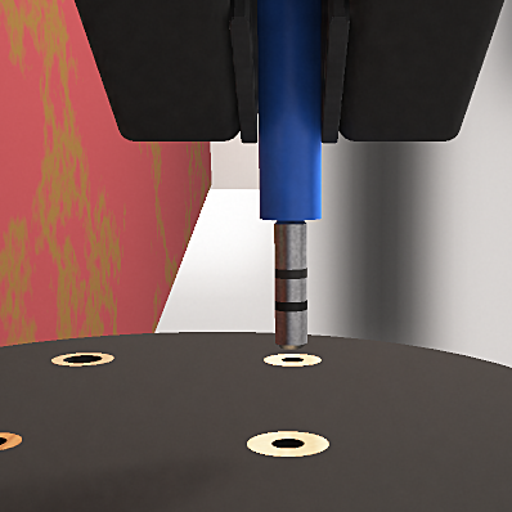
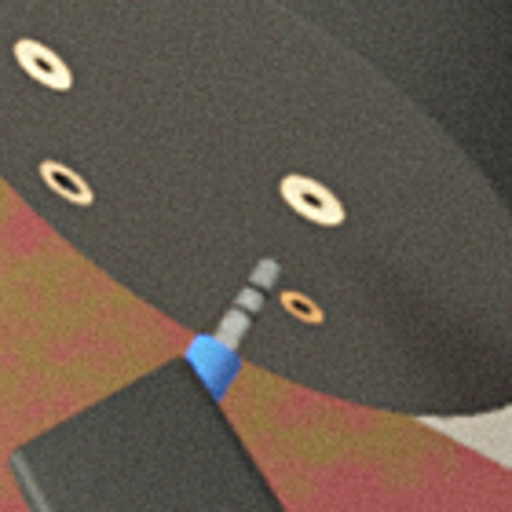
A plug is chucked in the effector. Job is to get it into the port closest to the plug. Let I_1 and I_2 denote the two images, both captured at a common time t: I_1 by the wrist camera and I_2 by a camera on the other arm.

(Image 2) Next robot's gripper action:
It's lined up and straight, so guide it straight in.
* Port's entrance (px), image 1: [287, 443]
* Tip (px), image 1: [291, 347]
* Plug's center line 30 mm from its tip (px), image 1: [289, 64]
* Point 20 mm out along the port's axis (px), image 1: [287, 265]
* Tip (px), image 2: [274, 264]
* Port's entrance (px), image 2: [312, 200]
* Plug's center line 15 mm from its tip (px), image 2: [215, 358]
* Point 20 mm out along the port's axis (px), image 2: [236, 319]
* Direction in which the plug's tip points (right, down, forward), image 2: [0.48, -0.71, 0.52]
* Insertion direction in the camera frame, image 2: [0.49, -0.70, 0.52]
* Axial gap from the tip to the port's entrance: 11 mm
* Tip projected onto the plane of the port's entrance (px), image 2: [314, 200]
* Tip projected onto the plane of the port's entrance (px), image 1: [291, 444]
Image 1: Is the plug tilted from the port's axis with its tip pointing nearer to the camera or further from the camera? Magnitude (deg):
0°
